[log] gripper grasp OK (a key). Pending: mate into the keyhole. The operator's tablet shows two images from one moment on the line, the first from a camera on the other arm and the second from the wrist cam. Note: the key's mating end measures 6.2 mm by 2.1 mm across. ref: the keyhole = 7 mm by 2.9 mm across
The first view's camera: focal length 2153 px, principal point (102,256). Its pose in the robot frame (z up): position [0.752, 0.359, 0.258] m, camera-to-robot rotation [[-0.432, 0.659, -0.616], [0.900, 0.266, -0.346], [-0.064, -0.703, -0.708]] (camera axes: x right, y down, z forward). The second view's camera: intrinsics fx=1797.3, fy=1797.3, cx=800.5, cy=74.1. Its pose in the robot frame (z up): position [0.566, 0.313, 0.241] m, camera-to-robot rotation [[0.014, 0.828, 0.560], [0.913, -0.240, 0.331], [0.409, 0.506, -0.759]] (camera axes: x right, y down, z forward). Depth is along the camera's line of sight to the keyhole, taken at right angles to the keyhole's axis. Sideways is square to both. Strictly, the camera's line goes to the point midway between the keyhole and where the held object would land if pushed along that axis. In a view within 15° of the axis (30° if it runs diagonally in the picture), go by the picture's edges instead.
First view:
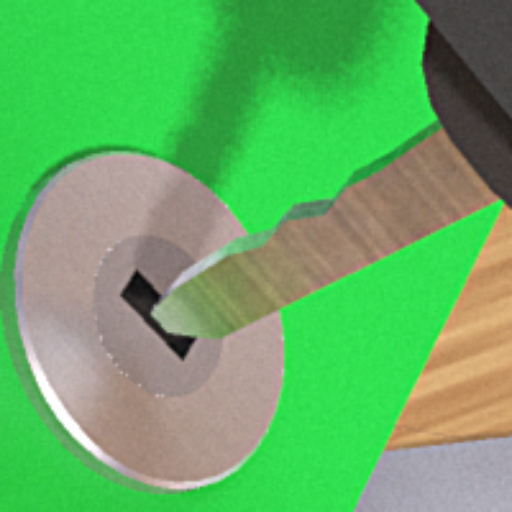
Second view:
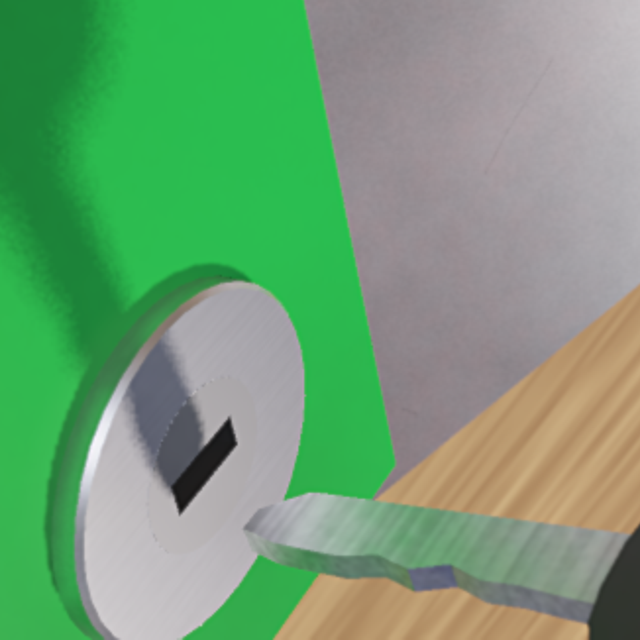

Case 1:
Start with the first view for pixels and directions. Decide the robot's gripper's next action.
Swing the key's rear end 4 degrees down in the image and 8 degrees closer to the camera, pivoting on its tip. Roll it 2 degrees counterclockwise, as seen from its rear end. Move the key 3.6 mm farther from the camera. Then guide it straight in.
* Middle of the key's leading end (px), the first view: (164,314)
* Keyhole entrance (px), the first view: (159,315)
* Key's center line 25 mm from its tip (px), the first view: (443,169)
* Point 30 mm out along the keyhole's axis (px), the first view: (465,190)
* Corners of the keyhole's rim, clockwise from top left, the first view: (136,268), (198,335), (182,362), (119,295)
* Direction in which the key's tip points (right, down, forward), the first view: [-0.68, 0.38, 0.62]
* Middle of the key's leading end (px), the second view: (255,529)
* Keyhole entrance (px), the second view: (204,465)
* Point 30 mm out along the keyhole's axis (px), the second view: (605,570)
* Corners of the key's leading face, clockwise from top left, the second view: (258,509), (267,531), (251,550), (242,528)
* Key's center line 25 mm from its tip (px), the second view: (580,576)
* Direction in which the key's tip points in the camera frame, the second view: [-0.93, -0.03, 0.35]
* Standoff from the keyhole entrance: 4.4 mm
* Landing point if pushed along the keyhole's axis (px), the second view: (200,515)
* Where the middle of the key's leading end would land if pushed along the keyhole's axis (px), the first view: (125,330)
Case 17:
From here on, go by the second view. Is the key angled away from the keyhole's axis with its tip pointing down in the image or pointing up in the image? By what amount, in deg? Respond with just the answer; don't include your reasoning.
Down, 6 degrees
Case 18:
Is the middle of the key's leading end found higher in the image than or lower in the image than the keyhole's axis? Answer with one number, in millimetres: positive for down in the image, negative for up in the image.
3.3
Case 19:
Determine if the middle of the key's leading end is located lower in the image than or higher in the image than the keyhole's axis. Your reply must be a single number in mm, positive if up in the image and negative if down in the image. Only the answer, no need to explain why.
-3.3
